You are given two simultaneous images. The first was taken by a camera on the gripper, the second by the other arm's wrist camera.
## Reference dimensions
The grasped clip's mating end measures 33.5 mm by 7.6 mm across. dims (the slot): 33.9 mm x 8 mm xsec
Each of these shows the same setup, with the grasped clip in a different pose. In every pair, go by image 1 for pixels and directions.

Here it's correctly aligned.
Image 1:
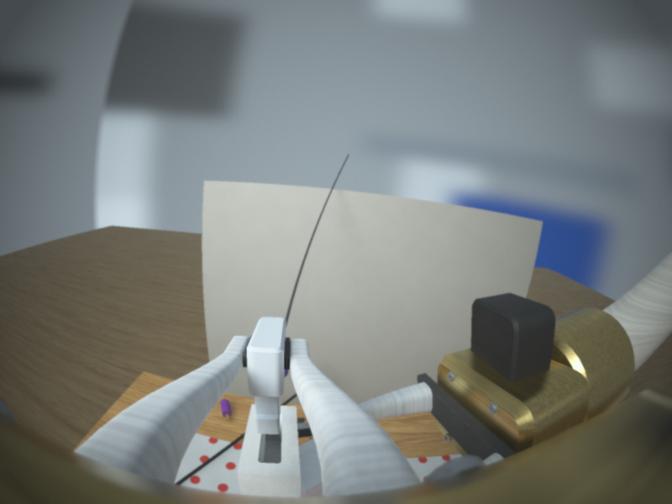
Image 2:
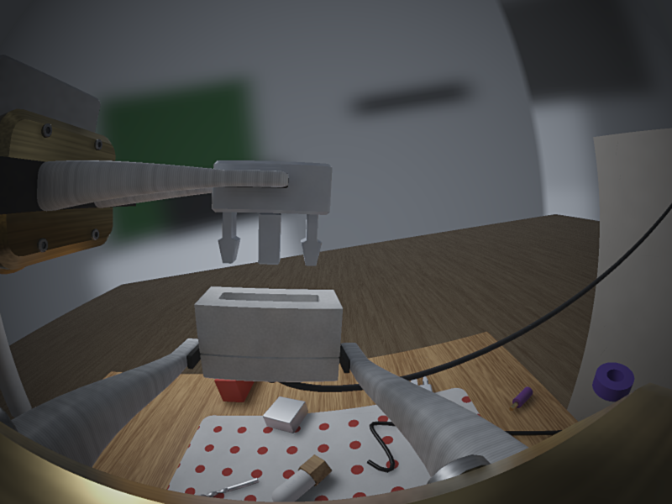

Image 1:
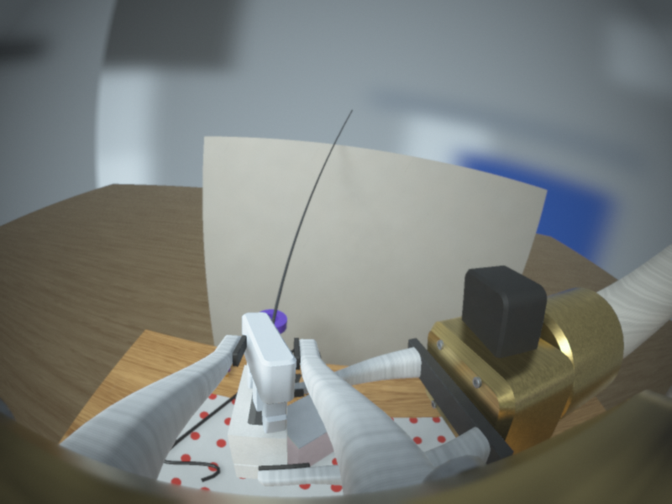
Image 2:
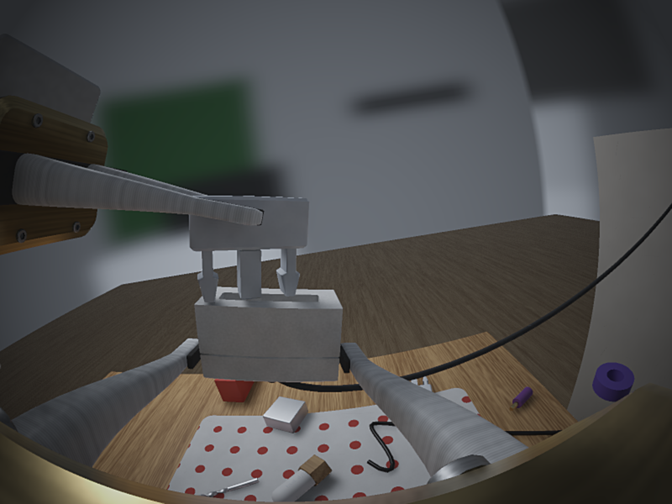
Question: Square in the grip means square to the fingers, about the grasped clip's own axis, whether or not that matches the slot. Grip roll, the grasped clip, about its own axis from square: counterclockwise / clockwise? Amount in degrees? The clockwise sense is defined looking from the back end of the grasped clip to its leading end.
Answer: 19 degrees counterclockwise
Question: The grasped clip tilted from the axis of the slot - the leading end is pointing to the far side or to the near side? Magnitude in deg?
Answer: 0 degrees
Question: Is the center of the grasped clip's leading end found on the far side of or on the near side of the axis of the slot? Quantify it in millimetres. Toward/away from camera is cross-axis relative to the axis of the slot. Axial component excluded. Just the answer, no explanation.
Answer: 6.8 mm to the near side
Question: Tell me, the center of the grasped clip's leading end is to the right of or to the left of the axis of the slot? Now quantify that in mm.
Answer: 0.9 mm right
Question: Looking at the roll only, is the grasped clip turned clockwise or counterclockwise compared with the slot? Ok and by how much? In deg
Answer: 19 degrees counterclockwise
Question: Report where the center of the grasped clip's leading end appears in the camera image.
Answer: [264, 405]
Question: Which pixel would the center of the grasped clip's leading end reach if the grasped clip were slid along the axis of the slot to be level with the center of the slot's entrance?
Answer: [264, 407]
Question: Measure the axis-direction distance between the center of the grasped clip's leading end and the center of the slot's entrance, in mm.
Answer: 1.0

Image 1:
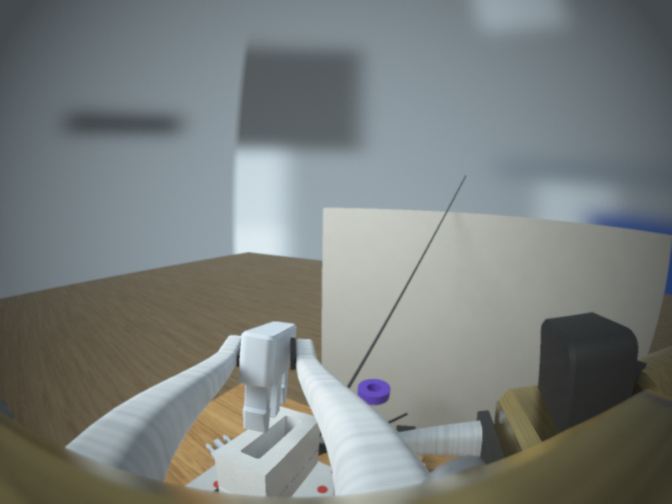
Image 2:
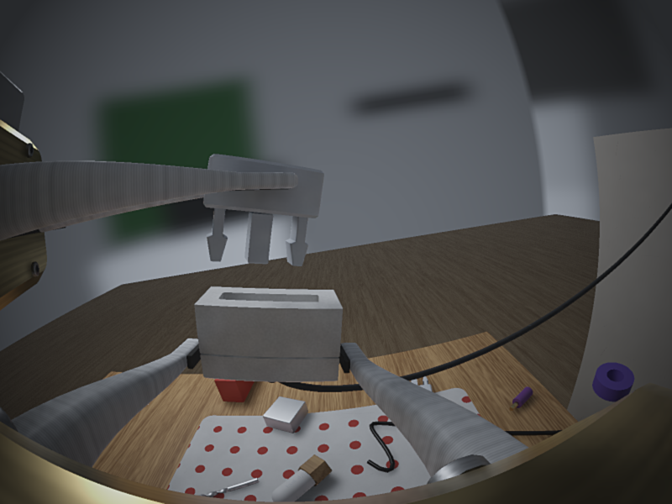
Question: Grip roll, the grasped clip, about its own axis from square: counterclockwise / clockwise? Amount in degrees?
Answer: 11 degrees clockwise
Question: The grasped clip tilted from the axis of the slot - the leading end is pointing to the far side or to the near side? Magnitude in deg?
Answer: 4 degrees to the near side
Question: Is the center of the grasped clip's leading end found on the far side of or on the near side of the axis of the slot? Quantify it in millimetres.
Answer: 3.8 mm to the near side
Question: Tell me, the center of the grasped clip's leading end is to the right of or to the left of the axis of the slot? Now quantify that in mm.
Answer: 2.5 mm left
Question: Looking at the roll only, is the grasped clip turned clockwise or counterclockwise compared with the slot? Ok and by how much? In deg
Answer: 17 degrees counterclockwise
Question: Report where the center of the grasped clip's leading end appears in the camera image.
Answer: [267, 413]
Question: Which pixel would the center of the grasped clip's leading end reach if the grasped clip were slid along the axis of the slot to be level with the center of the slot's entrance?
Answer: [267, 439]
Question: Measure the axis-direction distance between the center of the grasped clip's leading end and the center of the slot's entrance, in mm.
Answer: 12.1
